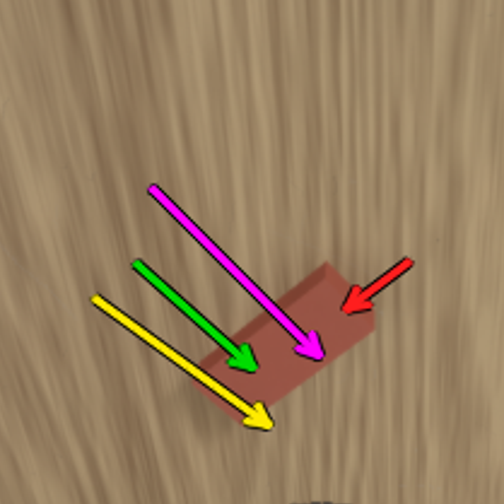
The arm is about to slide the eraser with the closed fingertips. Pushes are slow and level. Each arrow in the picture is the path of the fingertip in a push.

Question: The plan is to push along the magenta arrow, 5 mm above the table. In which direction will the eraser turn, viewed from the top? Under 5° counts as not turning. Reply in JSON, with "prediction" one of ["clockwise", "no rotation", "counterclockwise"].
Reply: {"prediction": "clockwise"}
